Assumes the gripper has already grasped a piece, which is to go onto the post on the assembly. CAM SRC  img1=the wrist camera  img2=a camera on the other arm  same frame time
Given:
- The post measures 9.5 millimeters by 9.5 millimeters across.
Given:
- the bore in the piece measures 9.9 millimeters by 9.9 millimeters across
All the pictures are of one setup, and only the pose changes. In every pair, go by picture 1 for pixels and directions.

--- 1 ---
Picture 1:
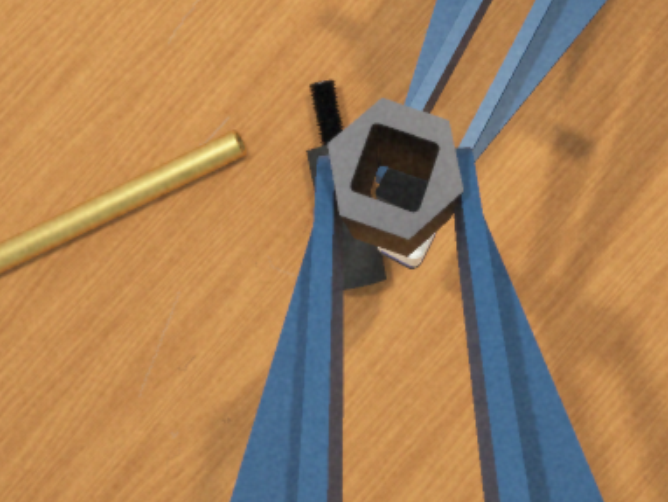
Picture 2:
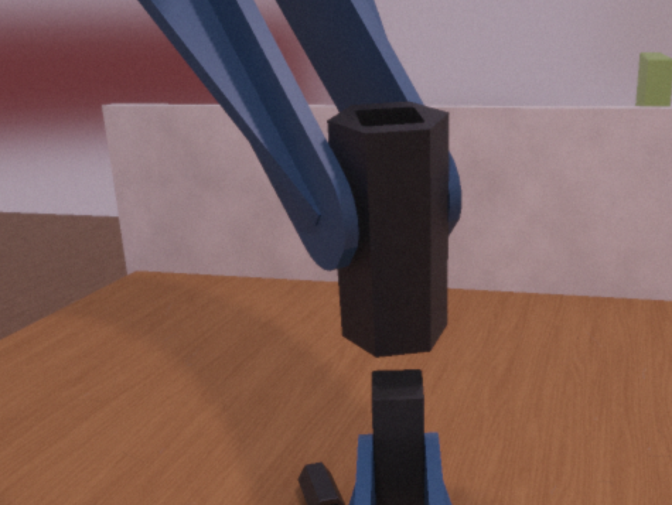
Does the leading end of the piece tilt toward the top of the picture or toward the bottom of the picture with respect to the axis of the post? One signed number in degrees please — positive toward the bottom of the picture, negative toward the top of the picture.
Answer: -1
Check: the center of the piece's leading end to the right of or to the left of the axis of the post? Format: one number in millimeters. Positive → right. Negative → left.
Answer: -2
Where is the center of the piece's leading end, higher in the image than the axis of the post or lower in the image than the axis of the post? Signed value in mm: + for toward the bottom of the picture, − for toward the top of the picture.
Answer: 4
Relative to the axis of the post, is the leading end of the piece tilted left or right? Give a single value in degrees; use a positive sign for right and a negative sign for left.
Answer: 0
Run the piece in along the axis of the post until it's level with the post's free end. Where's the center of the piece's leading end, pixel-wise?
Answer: (397, 206)

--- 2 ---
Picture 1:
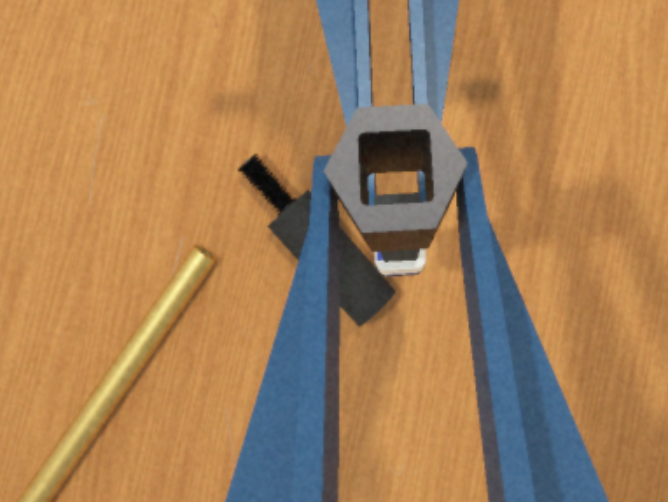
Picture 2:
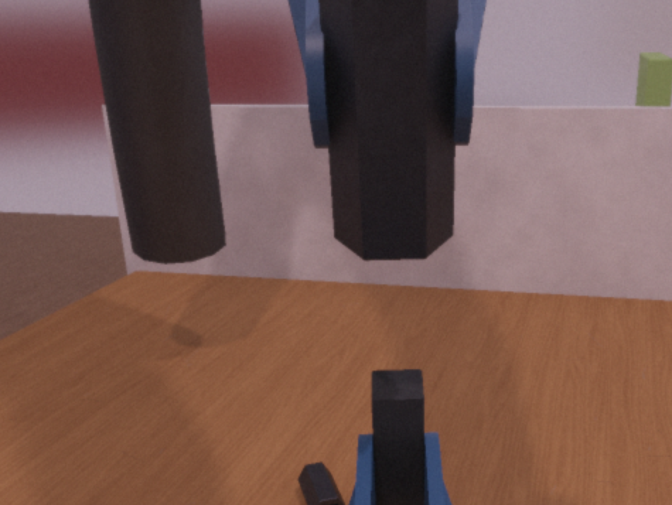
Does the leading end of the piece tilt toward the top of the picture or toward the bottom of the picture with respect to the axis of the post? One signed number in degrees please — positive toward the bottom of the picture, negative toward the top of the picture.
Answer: 0
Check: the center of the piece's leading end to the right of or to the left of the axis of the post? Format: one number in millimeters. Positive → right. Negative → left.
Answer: 0
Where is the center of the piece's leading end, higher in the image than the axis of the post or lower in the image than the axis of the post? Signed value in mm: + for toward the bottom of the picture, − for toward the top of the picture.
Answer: 0
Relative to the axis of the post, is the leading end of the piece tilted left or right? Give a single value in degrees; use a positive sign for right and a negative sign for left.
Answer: 0
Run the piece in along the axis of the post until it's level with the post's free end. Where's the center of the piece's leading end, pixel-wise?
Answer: (398, 217)

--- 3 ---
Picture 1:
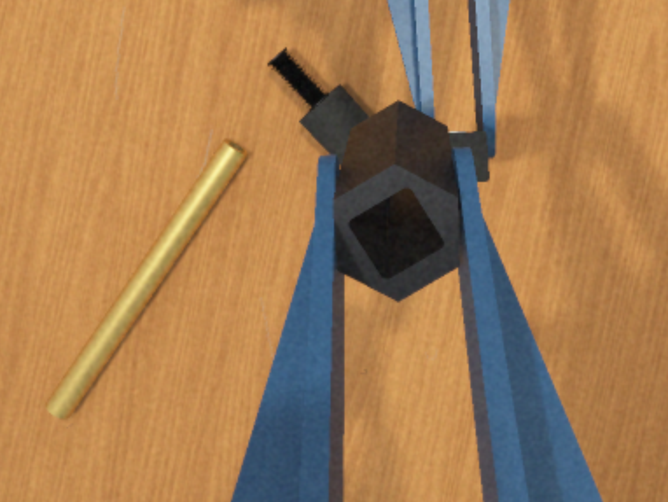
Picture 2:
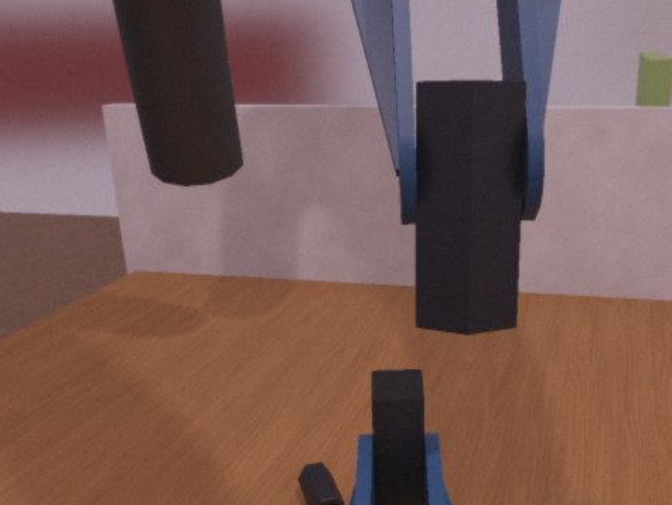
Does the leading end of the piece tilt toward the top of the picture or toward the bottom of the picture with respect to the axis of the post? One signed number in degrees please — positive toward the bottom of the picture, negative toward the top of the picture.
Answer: -16
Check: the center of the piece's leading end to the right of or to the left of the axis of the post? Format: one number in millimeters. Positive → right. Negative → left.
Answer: -12
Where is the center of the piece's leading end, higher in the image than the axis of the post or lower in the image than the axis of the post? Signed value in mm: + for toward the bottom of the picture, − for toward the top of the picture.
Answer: -1
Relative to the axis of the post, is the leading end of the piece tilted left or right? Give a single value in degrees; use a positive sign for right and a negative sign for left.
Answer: 0
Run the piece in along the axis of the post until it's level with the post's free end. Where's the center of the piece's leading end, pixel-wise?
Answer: (400, 154)
